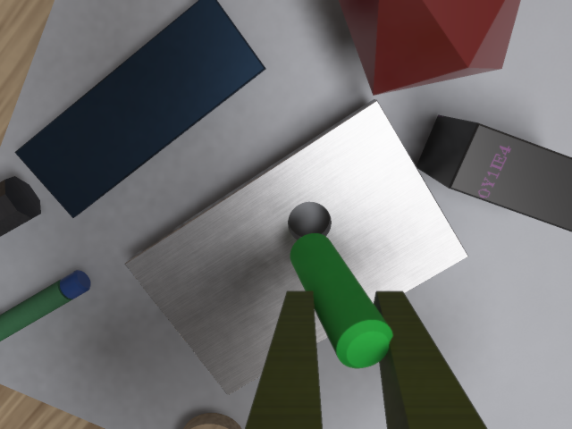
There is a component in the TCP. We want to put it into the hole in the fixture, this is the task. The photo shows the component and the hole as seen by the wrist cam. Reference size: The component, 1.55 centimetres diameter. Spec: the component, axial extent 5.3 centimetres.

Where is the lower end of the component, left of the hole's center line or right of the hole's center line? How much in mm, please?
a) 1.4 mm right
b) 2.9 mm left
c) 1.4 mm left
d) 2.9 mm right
c

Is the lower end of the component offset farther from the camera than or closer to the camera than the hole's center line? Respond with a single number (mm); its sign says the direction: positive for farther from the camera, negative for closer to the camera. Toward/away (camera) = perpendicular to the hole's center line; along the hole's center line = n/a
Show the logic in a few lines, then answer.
Tip at (310, 250), hole at (309, 222)
Gap along the axis ≈ 15.1 mm
Pushed straight in, it lands at (308, 237)
Its miss has a component of 13.9 px farther from the camera
Scale that way ≈ 2.53 px/mm
Offset = 13.9 / 2.53 = 5.5 mm
Final answer: 5.5

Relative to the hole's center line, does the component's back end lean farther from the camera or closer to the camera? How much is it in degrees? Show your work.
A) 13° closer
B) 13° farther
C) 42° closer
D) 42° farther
If it were straight, the component would be seen about 20° from end-on
It's seen about 33° from end-on
Its back end leans 33 - 20 = 13° farther from the camera, so its tip points closer to the camera
Final answer: B

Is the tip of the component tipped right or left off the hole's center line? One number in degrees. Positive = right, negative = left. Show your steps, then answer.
Tip at (310, 250)
50 mm back along its center line: (363, 342)
If it were straight, that would be at (319, 316)
The difference has a component of 40.2 px right
At about 3.95 px/mm, that's 40.2 / 3.95 = 10.2 mm
Its back end leans asin(10.2 / 50) = 12° that way, so its tip points left
Final answer: -12

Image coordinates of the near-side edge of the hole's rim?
(306, 202)

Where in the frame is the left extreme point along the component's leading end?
(294, 254)

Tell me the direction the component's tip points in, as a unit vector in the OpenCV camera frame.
[-0.23, -0.41, 0.88]
